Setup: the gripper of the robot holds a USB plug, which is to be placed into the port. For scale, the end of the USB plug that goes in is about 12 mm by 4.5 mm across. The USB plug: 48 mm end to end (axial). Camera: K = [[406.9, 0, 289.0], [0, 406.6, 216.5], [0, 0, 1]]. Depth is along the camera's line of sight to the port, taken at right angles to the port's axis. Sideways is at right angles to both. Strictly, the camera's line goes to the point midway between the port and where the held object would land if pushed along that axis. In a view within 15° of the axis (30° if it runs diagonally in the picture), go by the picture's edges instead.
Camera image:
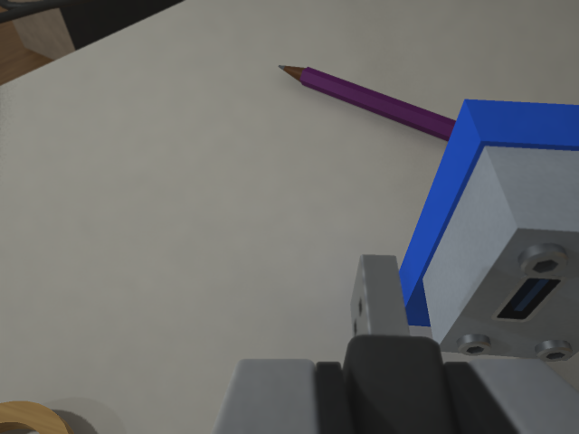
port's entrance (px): (526, 299)
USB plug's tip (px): (371, 280)
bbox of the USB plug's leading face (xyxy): [349, 253, 396, 304]
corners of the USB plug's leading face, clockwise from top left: (360, 253), (396, 254), (380, 304), (349, 303)
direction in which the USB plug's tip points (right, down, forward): [0.04, -0.73, 0.68]
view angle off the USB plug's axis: 56°
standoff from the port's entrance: 4.9 mm
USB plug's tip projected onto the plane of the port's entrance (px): (369, 251)
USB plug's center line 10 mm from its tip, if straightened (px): (376, 351)
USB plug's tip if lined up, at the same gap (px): (536, 328)

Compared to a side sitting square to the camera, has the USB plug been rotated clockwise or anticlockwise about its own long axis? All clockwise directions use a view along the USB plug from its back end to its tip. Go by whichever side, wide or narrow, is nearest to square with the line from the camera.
clockwise

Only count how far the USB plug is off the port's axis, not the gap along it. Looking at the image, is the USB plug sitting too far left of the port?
Yes

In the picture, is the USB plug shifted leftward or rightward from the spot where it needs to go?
It's shifted leftward.

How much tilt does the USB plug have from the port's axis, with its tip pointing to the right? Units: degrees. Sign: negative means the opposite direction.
-2

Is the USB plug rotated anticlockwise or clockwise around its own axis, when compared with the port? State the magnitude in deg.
anticlockwise, 1°

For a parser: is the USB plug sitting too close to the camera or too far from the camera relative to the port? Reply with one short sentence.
It is too close to the camera.

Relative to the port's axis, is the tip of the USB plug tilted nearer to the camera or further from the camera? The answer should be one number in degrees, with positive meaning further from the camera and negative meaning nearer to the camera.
0
